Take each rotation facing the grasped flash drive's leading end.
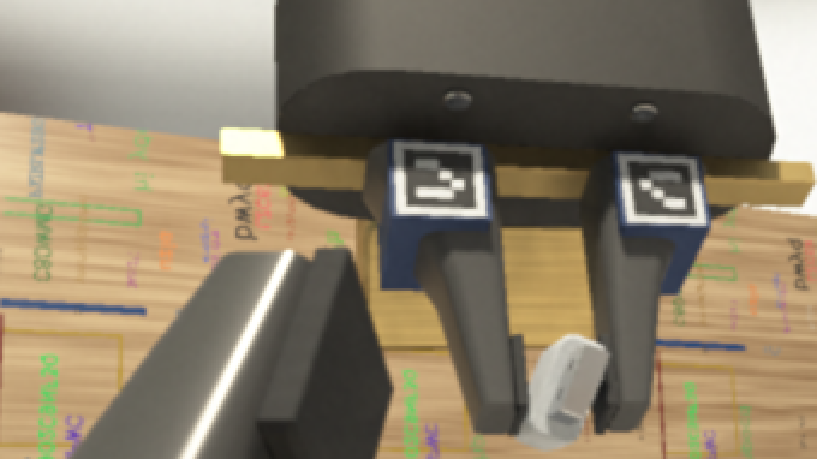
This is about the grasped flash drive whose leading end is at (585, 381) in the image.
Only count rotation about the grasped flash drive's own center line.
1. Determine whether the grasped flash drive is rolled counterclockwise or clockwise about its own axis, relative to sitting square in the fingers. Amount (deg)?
Clockwise, 22°
